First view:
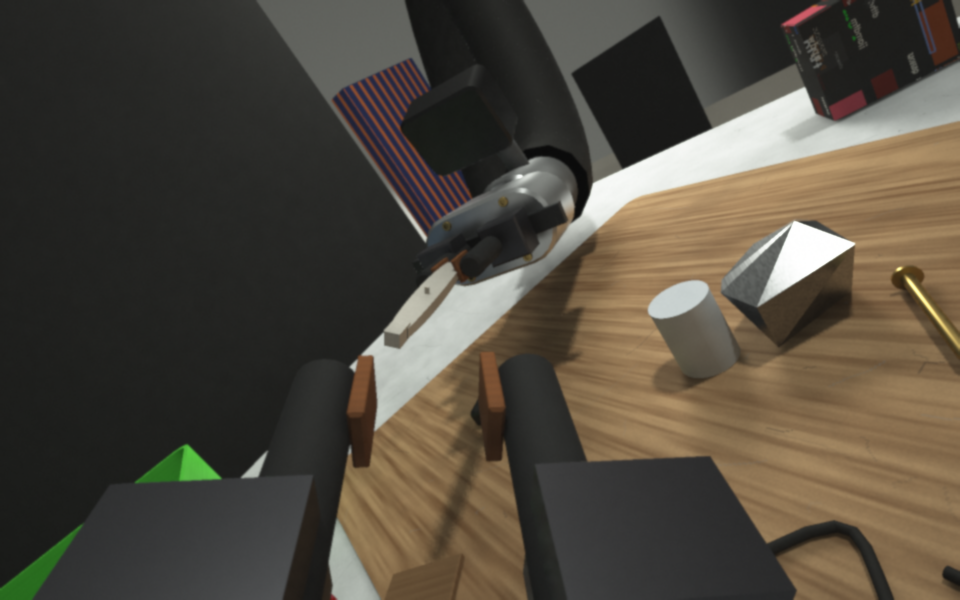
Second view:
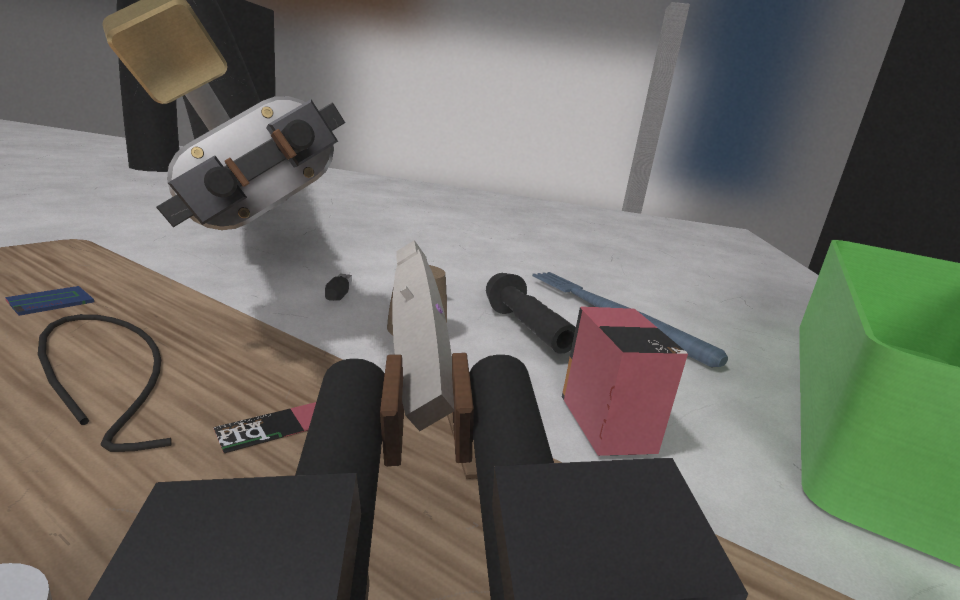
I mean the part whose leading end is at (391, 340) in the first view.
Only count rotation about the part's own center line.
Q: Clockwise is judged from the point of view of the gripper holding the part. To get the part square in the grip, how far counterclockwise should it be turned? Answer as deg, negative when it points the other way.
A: -32

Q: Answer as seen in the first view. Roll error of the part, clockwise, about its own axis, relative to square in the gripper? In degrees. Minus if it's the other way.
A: 32

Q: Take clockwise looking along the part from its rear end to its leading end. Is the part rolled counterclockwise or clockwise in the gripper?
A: Counterclockwise

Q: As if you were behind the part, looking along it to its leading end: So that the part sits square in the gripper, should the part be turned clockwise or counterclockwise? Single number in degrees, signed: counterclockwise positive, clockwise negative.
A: -32
